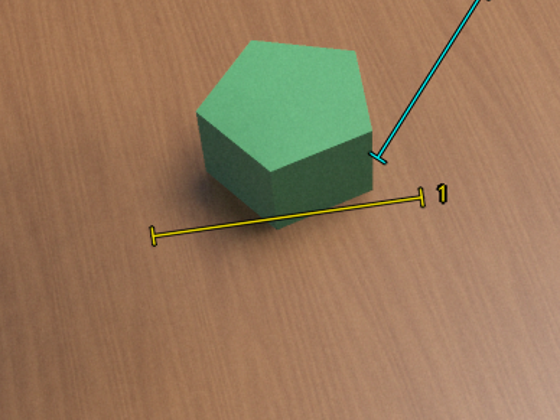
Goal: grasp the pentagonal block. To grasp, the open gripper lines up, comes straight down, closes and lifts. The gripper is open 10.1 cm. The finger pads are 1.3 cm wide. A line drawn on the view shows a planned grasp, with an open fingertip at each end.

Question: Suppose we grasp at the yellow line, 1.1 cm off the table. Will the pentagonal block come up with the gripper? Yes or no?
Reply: No
